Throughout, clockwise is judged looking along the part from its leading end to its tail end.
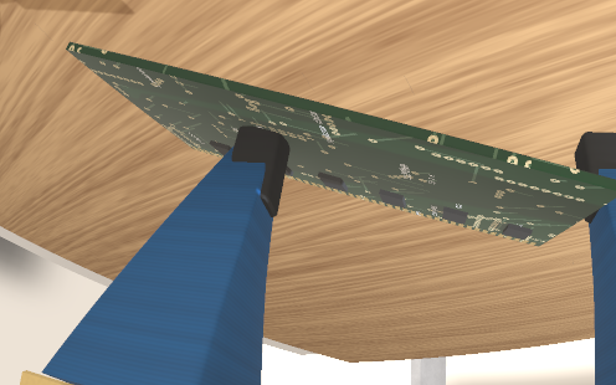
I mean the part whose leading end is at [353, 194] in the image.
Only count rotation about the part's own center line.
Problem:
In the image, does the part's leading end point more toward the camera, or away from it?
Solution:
Away
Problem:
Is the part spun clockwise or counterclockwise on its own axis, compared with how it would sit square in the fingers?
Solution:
Counterclockwise
